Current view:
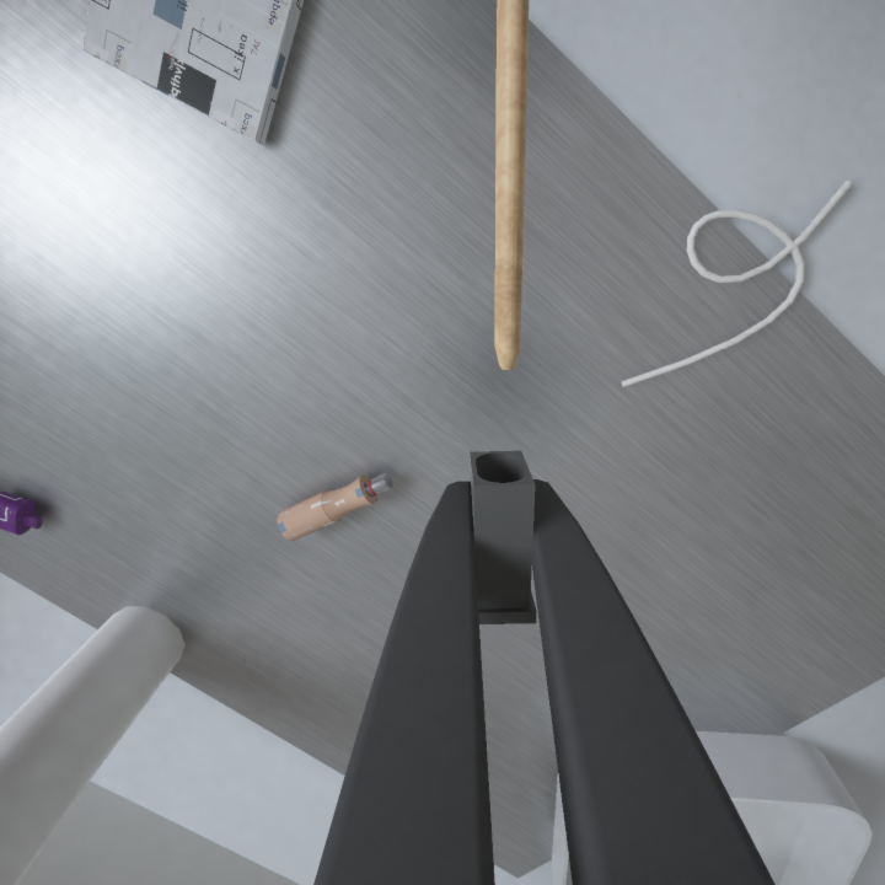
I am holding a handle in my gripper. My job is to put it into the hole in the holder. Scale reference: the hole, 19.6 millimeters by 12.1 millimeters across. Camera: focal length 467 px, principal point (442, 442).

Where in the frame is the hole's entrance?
(499, 466)

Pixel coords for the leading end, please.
(506, 366)

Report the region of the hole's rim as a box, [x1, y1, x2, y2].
[475, 452, 525, 482]

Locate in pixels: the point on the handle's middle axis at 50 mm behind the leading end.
(511, 81)

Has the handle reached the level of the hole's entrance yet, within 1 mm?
No

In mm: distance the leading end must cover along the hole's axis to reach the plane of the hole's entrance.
29 mm

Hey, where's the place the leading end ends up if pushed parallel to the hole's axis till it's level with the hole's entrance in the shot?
(504, 489)

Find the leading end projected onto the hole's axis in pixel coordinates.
(501, 355)

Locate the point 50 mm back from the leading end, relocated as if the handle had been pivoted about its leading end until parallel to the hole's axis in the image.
(511, 81)

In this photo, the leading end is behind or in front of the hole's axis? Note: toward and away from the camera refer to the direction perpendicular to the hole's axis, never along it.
In front

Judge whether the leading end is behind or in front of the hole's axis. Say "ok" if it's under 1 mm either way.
In front

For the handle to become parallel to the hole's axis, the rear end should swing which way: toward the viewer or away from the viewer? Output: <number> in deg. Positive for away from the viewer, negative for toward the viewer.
0

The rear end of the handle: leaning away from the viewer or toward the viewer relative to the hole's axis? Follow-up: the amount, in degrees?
0°

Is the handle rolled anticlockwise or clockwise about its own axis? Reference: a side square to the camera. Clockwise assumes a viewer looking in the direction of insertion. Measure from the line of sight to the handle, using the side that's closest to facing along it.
Anticlockwise
